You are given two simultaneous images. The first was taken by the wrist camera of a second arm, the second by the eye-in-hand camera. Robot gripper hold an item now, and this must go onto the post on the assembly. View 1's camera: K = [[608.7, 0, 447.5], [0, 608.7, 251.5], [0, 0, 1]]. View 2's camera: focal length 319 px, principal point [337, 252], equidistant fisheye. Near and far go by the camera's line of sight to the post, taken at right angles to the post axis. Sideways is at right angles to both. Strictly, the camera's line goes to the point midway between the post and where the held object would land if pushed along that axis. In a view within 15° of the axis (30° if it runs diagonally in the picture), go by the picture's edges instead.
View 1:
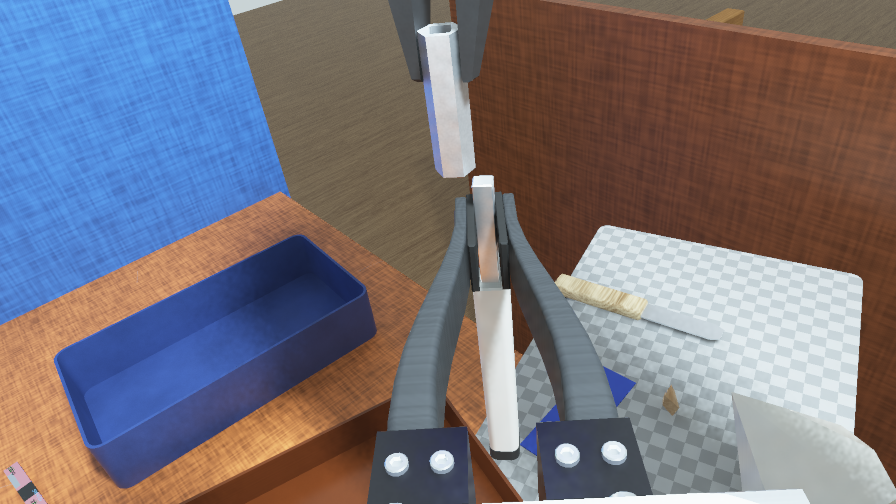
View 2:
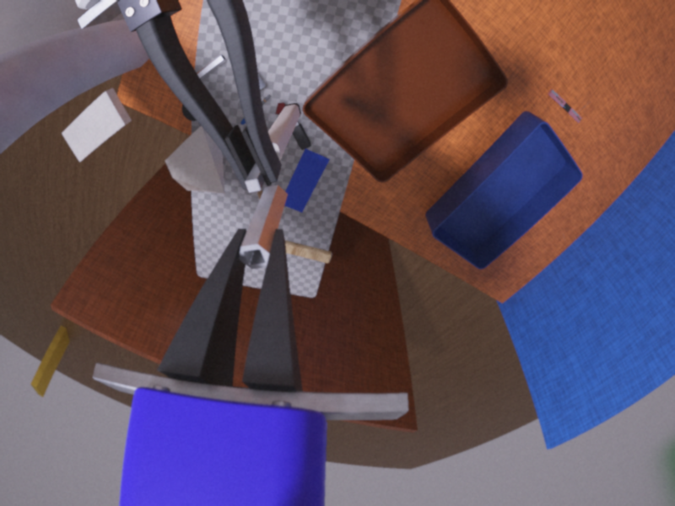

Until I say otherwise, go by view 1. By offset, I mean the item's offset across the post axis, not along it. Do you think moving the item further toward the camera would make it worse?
No
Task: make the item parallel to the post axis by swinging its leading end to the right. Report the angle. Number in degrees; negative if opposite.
0
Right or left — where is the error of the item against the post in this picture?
Left
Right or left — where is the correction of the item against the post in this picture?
Right
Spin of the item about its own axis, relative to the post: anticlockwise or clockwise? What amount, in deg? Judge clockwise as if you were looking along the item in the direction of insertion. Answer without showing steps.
0°
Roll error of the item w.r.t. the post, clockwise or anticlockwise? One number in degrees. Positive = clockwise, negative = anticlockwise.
0
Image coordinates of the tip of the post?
[482, 180]
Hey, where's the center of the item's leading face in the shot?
[455, 169]
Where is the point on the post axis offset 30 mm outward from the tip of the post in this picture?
[474, 85]
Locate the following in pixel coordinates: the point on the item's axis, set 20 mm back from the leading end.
[448, 110]
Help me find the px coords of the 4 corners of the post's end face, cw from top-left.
[474, 175], [491, 175], [490, 184], [472, 185]
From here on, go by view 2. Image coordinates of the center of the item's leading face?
[274, 196]
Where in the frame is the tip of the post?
[252, 186]
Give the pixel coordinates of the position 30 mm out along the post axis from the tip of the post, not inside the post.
[235, 223]
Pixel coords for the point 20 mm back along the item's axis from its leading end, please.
[266, 220]
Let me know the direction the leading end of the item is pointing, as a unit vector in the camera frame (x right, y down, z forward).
[0.02, -0.65, 0.76]
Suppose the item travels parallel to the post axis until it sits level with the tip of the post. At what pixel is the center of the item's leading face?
[274, 195]
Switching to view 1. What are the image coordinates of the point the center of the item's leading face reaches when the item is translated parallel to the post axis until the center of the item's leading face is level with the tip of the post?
[455, 169]
